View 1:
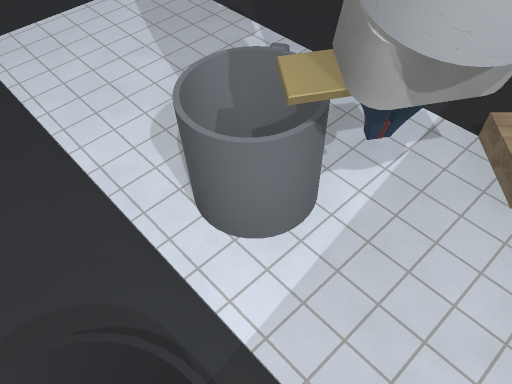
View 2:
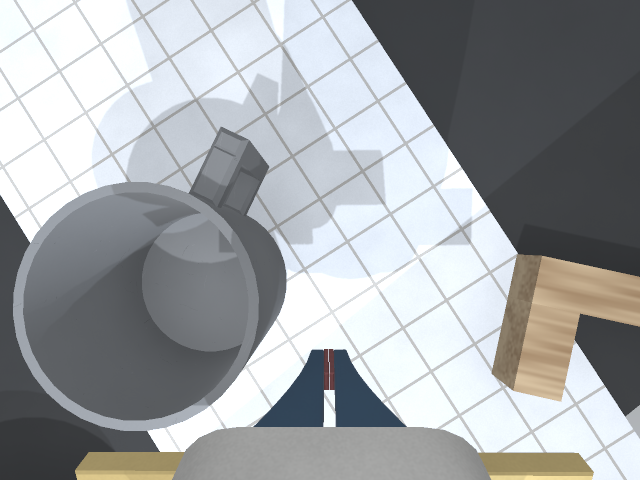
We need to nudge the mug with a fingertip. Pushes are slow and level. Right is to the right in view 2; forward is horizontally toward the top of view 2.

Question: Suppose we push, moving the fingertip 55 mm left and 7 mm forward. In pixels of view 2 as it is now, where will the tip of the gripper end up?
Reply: (192, 338)

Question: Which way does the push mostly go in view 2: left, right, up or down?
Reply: left

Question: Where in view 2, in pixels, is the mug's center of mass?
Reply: (194, 277)

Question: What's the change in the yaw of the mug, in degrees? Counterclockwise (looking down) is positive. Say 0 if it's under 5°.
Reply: -29

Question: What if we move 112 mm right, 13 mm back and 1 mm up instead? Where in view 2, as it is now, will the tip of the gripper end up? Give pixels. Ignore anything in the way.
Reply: (618, 391)

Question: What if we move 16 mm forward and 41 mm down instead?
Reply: (328, 298)

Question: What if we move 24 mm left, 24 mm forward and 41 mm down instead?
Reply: (282, 283)

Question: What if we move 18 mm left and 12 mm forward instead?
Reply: (283, 325)

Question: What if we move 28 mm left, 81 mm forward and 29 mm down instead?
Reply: (271, 169)

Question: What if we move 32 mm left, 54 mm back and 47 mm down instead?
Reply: (268, 430)

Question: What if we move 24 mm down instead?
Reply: (328, 339)
